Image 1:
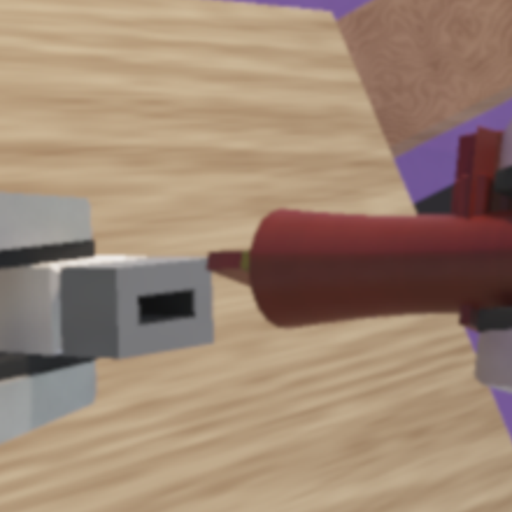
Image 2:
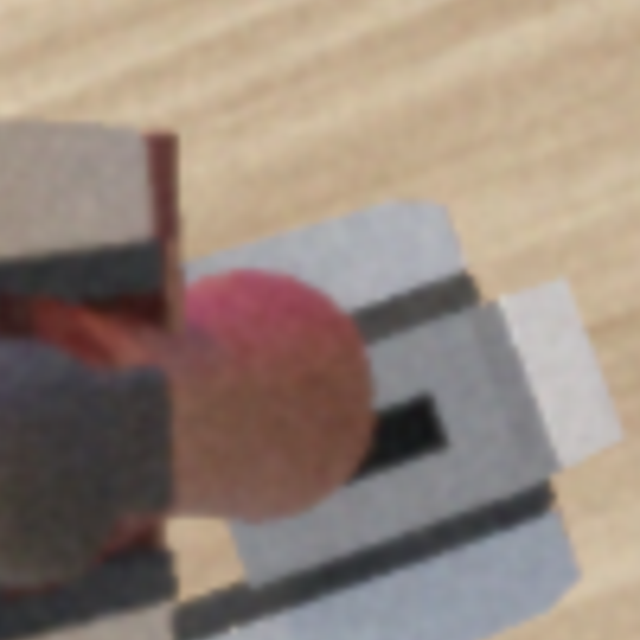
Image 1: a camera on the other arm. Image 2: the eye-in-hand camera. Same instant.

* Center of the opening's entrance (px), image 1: (166,306)
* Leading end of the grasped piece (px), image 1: (229,270)
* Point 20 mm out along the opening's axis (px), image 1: (345,313)
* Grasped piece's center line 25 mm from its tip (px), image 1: (474,263)
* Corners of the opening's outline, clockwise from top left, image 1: (137,295), (194,288), (195,317), (138,325)
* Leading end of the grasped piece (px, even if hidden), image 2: (287,388)
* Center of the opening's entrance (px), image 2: (357,449)
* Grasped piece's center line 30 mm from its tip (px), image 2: (80,428)
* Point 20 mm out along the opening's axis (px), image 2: (241,498)
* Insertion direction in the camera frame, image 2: [0.27, 0.01, 0.96]
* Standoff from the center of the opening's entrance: 7.6 mm
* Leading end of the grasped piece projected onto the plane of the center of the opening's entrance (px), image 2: (330,374)
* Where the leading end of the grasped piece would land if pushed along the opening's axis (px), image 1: (165,268)

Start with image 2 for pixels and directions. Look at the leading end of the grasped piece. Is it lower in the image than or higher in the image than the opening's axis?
Higher

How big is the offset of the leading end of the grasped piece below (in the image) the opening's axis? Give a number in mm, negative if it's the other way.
-3.3

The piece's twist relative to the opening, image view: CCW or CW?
CW

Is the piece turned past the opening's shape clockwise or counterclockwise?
clockwise

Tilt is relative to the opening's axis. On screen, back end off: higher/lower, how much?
Higher, 2°

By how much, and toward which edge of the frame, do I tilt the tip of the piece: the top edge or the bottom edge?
2° toward the top edge
